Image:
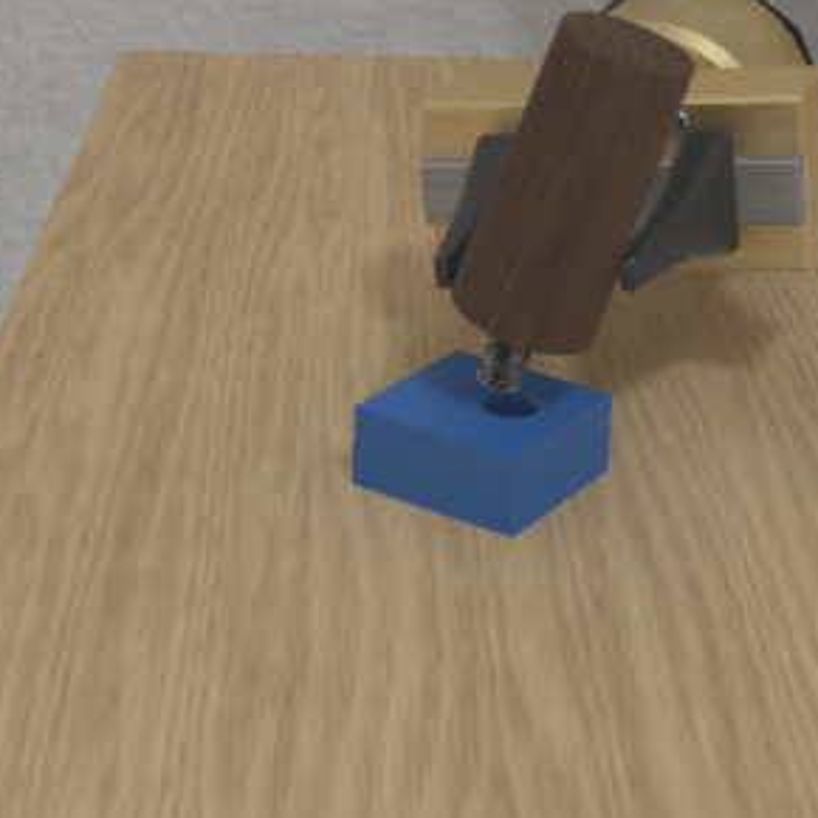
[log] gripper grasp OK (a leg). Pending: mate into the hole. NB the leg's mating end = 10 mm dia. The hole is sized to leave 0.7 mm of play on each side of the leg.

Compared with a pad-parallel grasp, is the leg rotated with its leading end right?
no
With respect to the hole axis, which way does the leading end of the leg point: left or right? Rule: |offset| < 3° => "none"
left
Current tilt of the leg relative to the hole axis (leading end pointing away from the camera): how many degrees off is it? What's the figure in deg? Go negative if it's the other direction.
5
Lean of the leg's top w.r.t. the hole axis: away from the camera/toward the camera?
toward
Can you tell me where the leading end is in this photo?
(497, 380)
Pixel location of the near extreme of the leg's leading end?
(495, 391)
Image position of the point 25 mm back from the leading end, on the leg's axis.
(535, 282)
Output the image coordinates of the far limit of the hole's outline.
(511, 393)
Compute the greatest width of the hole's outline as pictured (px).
53
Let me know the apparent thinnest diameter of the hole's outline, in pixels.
22
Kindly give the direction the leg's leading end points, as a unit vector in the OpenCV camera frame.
[-0.32, 0.86, 0.40]
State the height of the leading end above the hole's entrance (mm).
4.9
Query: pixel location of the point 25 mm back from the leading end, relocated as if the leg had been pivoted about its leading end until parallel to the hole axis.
(501, 271)
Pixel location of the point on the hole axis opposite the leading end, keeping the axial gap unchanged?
(512, 383)
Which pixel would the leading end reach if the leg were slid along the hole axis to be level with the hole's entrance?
(496, 401)
